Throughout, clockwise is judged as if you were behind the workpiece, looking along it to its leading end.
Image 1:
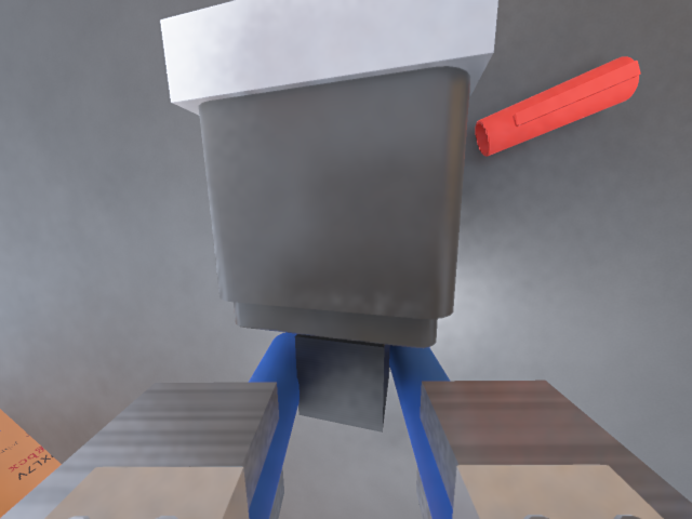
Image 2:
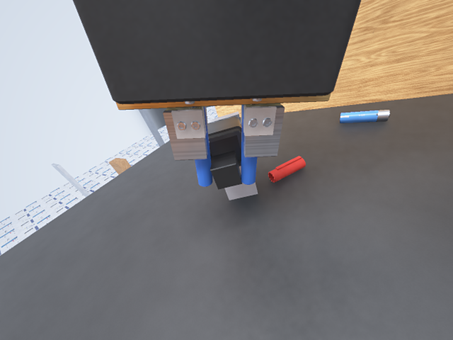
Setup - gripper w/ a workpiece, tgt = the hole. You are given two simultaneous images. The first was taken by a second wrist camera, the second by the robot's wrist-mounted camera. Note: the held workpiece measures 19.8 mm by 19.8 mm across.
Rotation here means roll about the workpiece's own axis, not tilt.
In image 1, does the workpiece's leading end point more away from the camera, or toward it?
Toward

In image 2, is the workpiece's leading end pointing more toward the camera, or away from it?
Away

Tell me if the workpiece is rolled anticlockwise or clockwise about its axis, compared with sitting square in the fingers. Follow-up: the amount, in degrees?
Anticlockwise, 14°
